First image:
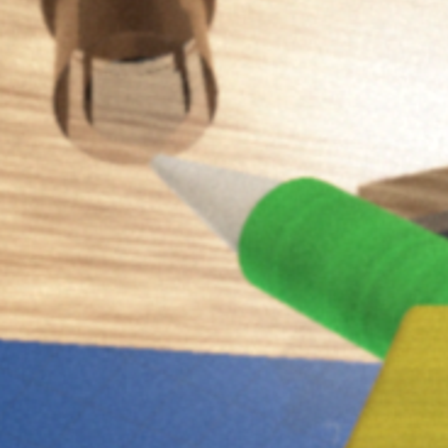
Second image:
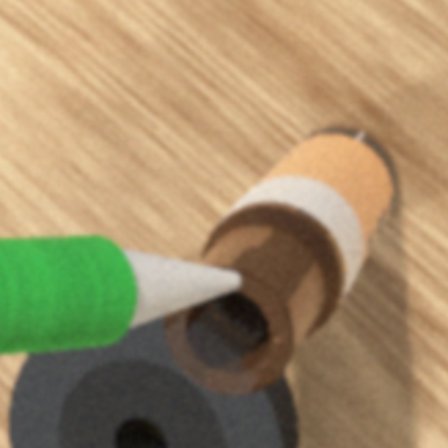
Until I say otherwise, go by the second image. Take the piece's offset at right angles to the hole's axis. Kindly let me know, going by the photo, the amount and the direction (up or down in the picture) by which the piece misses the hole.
Up, 6.8 mm

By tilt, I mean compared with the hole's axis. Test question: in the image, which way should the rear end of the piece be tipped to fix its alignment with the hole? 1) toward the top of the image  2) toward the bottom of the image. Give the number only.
2

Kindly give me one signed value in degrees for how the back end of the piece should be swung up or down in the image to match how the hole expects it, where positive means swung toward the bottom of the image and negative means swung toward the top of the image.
+7°

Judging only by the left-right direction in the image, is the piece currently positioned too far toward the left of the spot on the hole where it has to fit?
No

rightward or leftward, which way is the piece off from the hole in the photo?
rightward

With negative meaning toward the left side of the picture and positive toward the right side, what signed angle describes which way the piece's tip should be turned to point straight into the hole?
-28°

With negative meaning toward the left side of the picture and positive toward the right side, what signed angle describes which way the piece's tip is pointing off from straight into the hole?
+28°

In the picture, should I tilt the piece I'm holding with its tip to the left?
Yes
